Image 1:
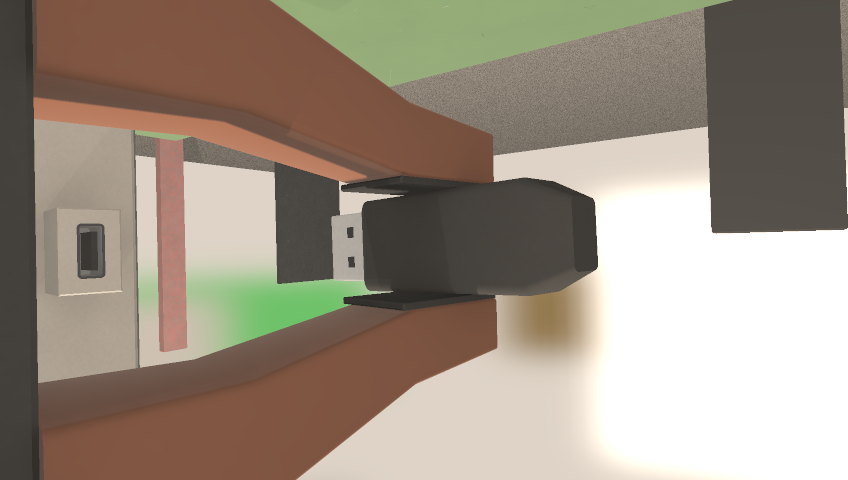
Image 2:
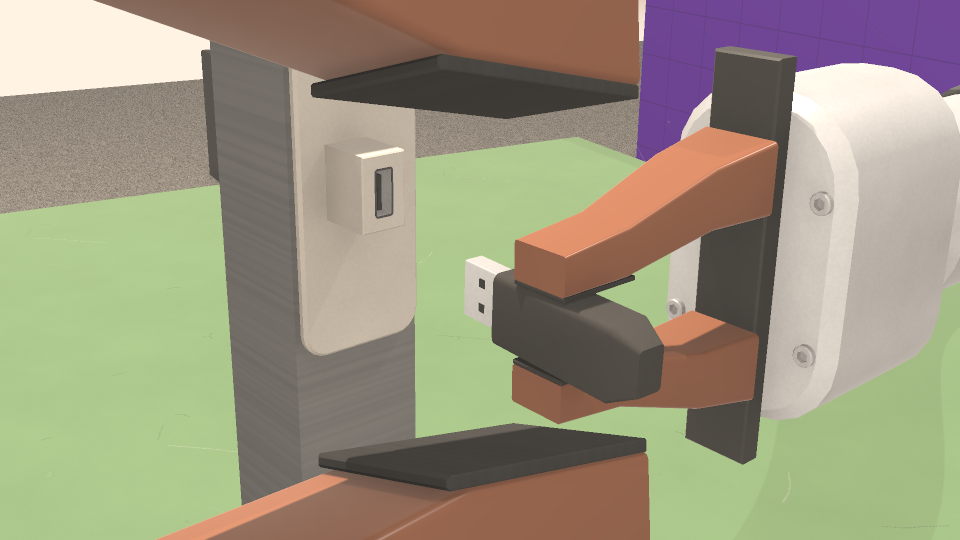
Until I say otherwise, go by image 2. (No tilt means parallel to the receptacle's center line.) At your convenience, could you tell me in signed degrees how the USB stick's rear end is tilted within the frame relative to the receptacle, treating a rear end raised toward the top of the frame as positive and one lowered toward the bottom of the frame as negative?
-2°

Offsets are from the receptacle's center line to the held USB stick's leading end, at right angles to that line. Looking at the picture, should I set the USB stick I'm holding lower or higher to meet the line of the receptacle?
higher

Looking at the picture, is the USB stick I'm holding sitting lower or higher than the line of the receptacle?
lower

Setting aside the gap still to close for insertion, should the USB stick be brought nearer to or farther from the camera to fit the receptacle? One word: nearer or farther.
farther

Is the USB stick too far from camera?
No
